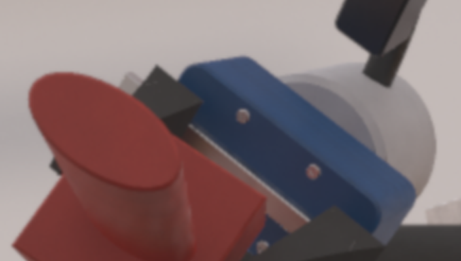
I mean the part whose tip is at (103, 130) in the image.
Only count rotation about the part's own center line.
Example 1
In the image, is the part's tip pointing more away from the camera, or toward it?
toward
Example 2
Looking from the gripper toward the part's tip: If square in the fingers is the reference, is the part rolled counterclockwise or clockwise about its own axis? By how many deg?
clockwise, 7°
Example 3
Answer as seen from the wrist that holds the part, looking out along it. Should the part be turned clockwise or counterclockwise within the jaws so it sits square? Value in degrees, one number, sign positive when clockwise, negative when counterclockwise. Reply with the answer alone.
-7
